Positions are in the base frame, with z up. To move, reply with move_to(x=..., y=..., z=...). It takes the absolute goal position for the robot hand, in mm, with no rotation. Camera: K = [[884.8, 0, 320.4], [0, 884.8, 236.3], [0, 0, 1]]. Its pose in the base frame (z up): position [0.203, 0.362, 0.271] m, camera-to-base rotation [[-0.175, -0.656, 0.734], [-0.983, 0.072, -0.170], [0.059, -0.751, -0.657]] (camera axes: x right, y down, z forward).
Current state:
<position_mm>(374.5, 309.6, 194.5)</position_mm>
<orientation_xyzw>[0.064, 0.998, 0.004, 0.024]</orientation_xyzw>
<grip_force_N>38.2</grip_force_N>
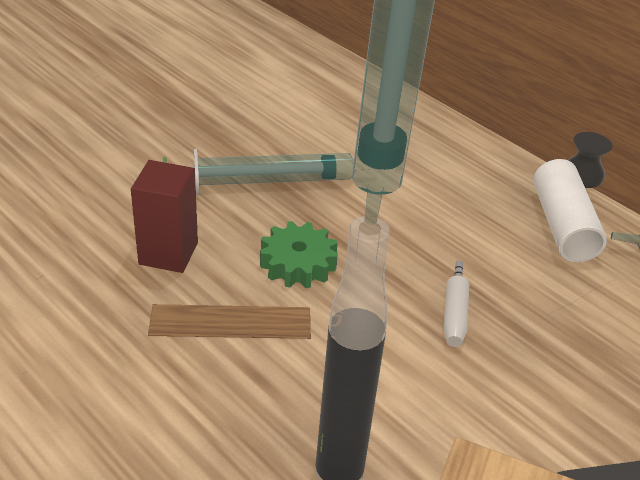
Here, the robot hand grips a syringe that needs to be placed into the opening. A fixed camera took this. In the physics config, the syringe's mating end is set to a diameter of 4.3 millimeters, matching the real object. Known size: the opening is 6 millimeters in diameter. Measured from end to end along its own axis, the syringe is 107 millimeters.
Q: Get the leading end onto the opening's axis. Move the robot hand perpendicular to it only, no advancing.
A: move_to(x=373.1, y=310.0, z=194.5)

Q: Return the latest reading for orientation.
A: [0.064, 0.998, 0.004, 0.024]
